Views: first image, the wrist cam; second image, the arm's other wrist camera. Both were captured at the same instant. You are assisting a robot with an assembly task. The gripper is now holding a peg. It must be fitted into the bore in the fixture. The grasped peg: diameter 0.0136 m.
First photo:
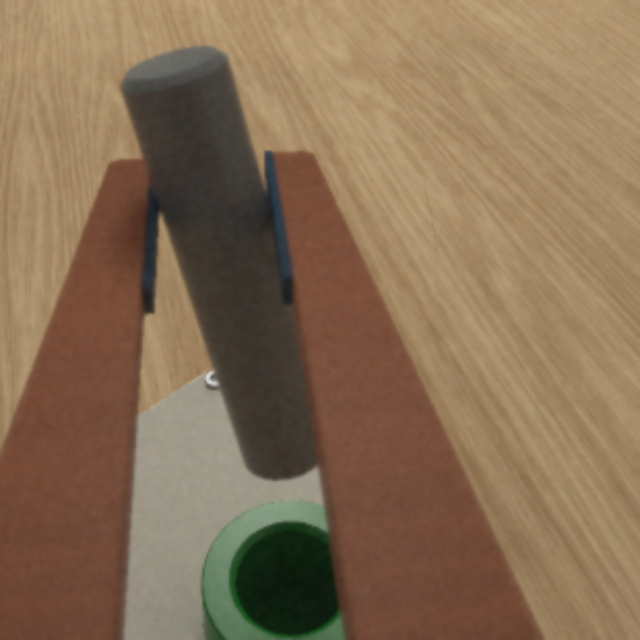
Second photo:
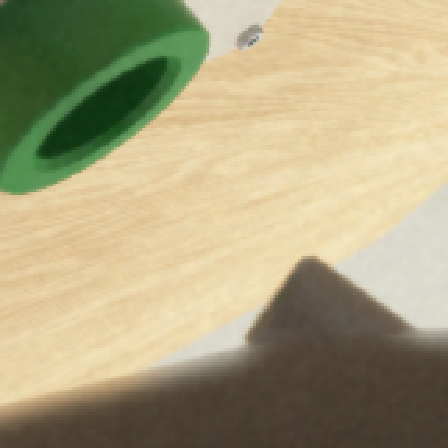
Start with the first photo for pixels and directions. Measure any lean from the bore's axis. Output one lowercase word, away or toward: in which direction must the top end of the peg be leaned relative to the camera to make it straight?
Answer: toward
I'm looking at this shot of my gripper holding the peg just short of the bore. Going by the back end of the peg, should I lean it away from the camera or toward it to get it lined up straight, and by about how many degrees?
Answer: Toward the camera, 8.4°
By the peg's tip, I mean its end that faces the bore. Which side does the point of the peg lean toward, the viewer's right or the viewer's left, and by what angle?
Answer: The viewer's right, 14.1°
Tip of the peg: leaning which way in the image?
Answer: Right
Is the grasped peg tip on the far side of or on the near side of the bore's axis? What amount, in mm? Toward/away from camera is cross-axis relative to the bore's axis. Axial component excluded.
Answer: 3 mm to the far side
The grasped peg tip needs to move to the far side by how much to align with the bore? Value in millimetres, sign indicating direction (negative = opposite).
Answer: -3
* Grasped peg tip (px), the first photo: (289, 450)
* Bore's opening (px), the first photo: (290, 576)
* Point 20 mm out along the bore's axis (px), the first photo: (291, 492)
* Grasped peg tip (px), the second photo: (272, 296)
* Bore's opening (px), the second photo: (108, 114)
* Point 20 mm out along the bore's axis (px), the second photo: (231, 259)
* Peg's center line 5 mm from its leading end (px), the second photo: (308, 322)
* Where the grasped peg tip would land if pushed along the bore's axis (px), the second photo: (118, 115)
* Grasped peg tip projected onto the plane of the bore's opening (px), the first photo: (288, 560)
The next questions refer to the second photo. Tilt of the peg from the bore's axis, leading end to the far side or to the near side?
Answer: Near side
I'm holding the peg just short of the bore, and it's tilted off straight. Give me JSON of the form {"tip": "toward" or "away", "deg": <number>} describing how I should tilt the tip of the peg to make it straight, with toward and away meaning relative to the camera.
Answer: {"tip": "away", "deg": 6.4}
